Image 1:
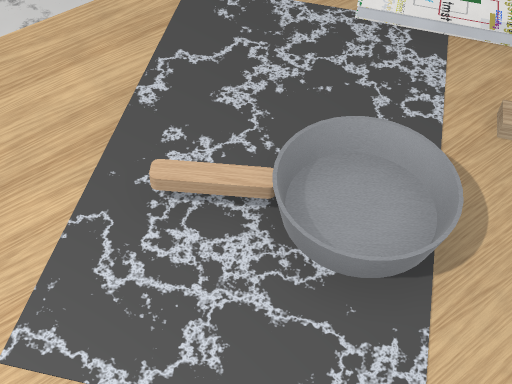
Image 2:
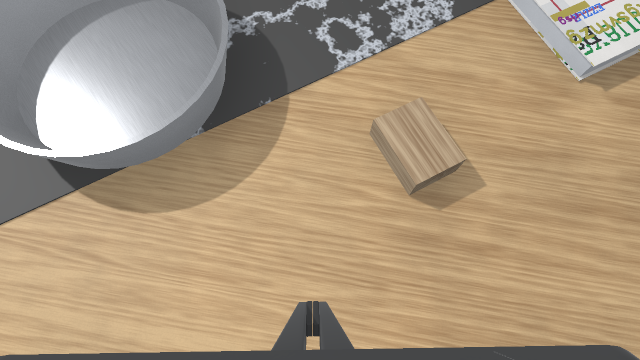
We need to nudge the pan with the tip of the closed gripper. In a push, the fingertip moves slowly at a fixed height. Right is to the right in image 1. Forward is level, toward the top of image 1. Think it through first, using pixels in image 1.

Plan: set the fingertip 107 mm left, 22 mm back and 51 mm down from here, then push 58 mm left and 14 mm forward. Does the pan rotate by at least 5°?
Center of mass: (353, 201)
Path: (472, 232) to (400, 216)
Looking along the push, its line passes 2 mm left of the center of mass.
That leaves almost no lever to turn it.
Answer: No.
